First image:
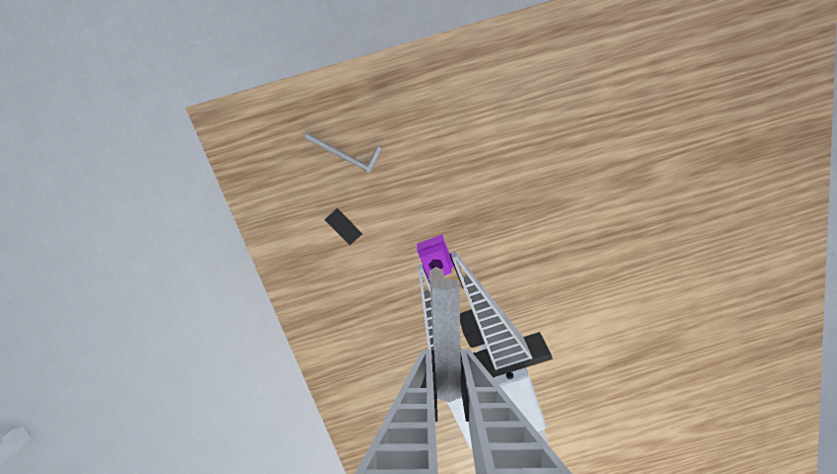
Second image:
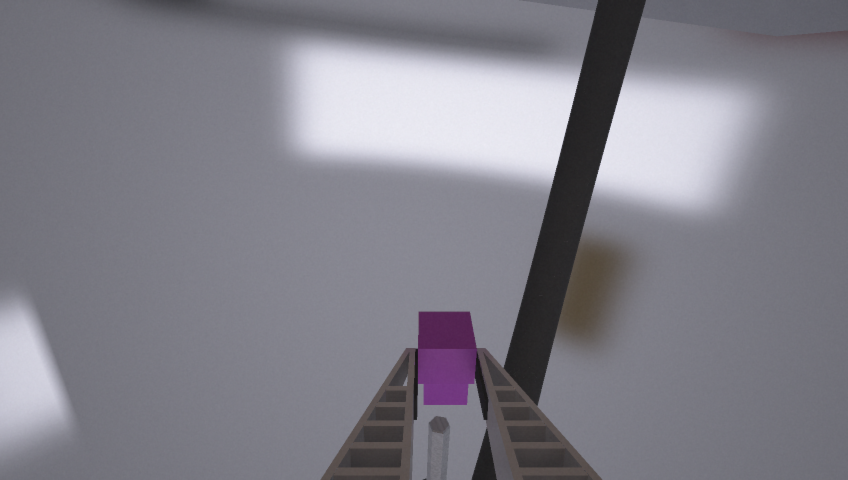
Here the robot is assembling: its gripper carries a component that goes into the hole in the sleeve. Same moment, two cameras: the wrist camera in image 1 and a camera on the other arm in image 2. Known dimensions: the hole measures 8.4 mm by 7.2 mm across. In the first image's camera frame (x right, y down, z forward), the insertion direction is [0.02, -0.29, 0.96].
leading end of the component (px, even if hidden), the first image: (436, 274)
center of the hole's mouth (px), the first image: (436, 265)
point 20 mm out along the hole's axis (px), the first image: (437, 280)
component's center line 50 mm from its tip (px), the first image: (441, 322)
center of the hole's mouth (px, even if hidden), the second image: (444, 387)
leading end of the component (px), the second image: (439, 423)
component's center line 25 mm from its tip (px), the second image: (437, 467)
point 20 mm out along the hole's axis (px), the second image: (442, 429)
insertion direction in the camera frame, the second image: [0.00, -0.91, -0.42]
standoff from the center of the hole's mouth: 22.2 mm
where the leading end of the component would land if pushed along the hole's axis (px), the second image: (440, 377)
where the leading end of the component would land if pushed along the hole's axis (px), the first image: (435, 258)
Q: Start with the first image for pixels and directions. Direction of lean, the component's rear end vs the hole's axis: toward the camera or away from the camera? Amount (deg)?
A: toward, 1.5 deg
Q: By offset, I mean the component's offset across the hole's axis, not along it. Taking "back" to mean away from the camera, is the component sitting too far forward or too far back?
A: too far forward
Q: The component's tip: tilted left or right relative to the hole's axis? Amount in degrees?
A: left, 0.8 deg
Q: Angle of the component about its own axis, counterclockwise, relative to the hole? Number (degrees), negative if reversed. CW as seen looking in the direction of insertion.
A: -18.5
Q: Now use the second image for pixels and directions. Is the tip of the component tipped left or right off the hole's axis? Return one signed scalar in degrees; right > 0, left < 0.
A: 1.2
